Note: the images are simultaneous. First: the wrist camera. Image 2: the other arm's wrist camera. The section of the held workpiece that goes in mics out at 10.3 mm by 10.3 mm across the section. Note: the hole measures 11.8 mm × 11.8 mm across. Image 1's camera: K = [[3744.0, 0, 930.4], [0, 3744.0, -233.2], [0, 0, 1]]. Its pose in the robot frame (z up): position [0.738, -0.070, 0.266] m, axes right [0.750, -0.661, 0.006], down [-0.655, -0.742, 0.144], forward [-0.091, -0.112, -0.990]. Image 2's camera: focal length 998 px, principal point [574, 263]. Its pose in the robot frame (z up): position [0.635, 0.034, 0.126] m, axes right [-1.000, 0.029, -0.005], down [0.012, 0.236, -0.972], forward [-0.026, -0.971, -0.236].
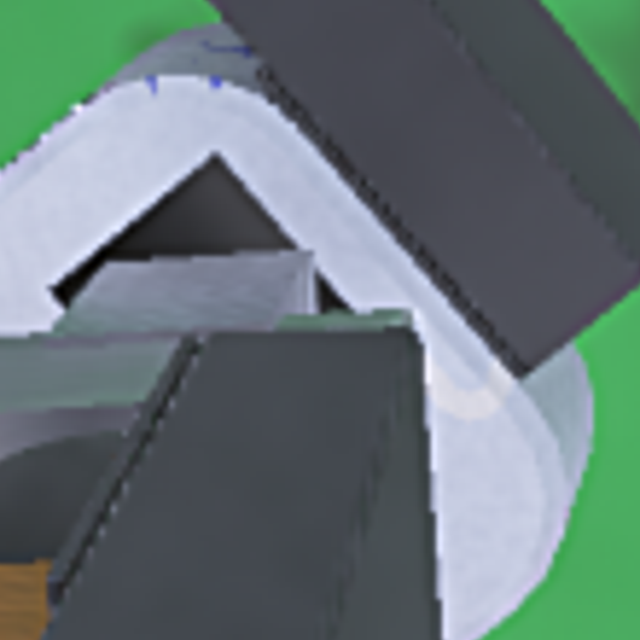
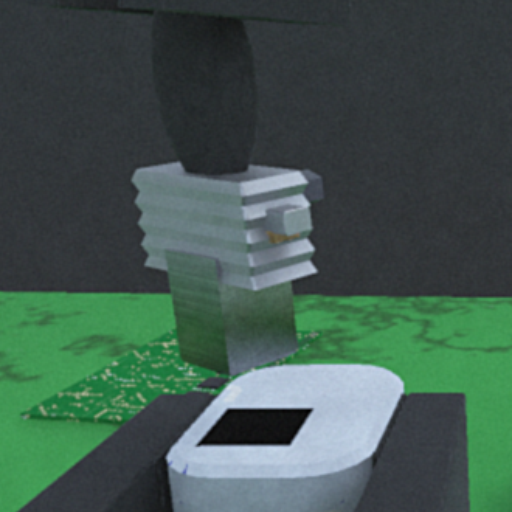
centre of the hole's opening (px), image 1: [204, 305]
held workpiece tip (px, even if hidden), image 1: [220, 354]
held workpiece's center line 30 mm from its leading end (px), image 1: [96, 540]
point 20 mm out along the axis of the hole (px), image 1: [119, 417]
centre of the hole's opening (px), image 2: [257, 426]
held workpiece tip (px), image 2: [240, 357]
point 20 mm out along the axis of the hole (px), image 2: [242, 277]
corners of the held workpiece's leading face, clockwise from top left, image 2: [184, 361], [248, 339], [296, 352], [231, 376]
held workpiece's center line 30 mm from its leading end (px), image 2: [210, 123]
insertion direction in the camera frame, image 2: [0.01, 0.97, 0.26]
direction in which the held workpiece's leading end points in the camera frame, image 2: [0.03, 0.96, 0.26]
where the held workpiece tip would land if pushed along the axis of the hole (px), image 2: [246, 420]
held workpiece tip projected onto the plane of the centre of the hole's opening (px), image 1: [253, 307]

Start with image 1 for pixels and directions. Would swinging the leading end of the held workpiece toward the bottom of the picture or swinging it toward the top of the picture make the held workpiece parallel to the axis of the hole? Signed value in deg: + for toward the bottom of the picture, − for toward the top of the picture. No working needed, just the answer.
-1

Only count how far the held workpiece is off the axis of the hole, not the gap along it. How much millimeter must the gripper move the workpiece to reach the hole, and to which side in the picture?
2.6 mm to the left

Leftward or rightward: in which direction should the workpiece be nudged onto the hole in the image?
Leftward

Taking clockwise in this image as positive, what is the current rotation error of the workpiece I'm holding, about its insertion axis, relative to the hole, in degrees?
+36°

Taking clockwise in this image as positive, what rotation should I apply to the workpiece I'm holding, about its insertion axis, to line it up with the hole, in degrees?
-36°

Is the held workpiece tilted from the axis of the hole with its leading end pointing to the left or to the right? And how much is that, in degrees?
left, 1 degree
